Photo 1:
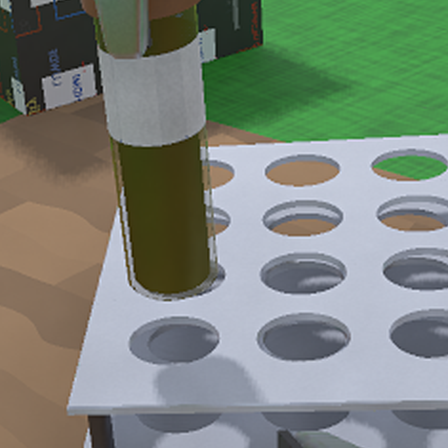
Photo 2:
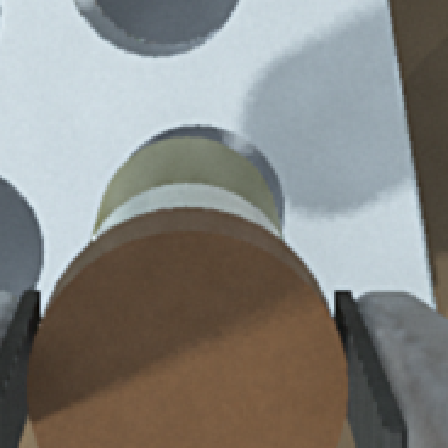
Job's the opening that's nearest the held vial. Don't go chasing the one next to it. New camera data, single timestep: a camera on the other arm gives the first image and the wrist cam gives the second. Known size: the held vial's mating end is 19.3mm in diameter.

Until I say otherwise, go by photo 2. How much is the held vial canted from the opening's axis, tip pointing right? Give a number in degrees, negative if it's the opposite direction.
-3

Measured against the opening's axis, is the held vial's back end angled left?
no

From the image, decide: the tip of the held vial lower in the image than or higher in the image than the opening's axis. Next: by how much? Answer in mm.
higher, 1.1 mm

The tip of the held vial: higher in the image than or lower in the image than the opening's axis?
higher

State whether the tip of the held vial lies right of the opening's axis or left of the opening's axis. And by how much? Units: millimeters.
left, 0.2 mm
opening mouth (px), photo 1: x=173, y=340
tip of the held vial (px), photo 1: x=173, y=278
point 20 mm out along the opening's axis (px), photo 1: x=166, y=260
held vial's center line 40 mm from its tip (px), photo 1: x=155, y=107
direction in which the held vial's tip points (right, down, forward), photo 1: [0.13, 0.81, 0.58]
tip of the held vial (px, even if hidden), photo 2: x=187, y=225
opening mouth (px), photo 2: x=197, y=212
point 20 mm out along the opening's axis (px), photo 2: x=187, y=241
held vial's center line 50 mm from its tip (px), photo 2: x=187, y=320
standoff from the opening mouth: 15.7 mm
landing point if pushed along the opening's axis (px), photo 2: x=195, y=202
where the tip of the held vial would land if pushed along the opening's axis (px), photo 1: x=178, y=339

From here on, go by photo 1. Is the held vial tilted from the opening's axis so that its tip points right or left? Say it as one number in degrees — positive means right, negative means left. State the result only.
+1
